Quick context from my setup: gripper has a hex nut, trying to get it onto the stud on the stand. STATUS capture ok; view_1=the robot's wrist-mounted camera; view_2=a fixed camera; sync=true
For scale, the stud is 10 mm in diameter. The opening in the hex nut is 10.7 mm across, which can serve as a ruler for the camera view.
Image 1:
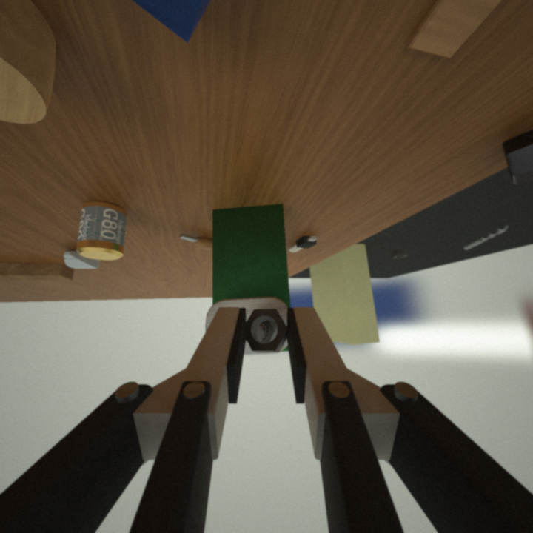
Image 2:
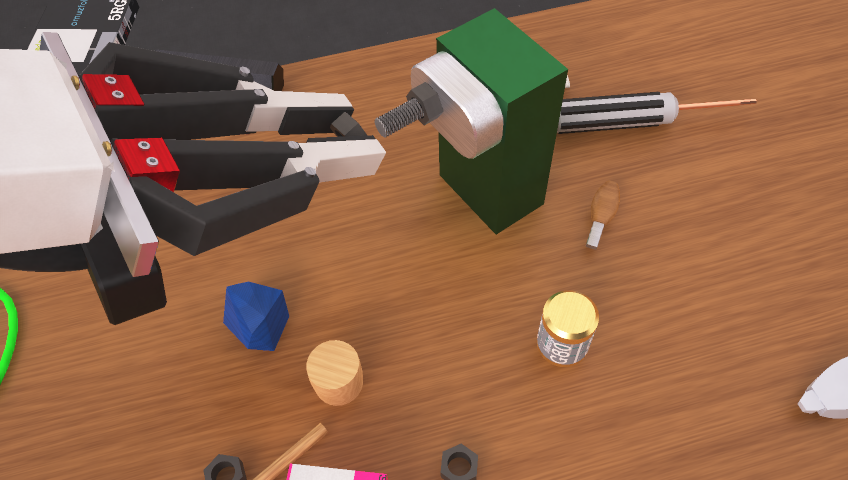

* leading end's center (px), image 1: (268, 332)
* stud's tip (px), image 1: (253, 333)
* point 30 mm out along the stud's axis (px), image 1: (240, 338)
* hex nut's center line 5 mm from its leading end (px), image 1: (266, 330)
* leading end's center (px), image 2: (356, 126)
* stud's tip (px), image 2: (380, 128)
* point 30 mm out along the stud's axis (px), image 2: (323, 159)
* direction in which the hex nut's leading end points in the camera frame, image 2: [0.71, -0.68, 0.17]
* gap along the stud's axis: 0.8 cm
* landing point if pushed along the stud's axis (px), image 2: (370, 118)
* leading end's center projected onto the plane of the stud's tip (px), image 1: (269, 331)

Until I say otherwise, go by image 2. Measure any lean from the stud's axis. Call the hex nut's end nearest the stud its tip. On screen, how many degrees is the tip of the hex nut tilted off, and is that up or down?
13°, up

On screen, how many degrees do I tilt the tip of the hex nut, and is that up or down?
13°, down

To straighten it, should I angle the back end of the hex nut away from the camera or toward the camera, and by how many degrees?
Toward the camera, 5 degrees

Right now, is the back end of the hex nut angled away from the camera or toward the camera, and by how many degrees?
Away from the camera, 5 degrees

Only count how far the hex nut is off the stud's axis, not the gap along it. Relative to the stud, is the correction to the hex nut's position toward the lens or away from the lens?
Toward the lens

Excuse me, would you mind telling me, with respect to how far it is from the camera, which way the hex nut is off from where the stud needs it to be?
Too far from the camera

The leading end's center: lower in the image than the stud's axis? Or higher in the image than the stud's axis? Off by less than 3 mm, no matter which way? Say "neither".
higher

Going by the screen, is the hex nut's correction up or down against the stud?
The correction is down on the screen.

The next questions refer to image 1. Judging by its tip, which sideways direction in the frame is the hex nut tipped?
Right
